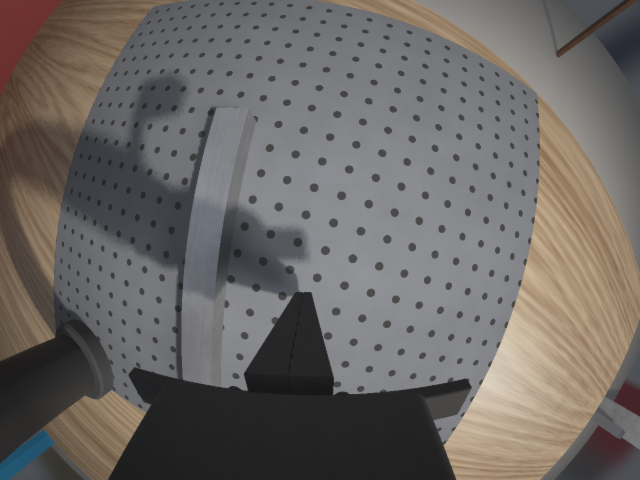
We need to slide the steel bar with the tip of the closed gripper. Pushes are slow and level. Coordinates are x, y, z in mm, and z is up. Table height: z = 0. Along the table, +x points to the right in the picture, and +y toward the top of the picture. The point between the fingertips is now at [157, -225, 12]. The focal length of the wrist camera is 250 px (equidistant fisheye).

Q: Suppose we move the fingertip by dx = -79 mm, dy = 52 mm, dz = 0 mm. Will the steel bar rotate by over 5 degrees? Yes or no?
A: Yes

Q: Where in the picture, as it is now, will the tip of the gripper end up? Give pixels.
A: [187, 218]

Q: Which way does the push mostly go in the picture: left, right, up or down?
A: left

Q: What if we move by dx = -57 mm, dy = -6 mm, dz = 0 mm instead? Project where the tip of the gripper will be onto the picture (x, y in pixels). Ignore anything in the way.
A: [219, 305]

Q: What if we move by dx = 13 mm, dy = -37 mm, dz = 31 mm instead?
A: [325, 377]
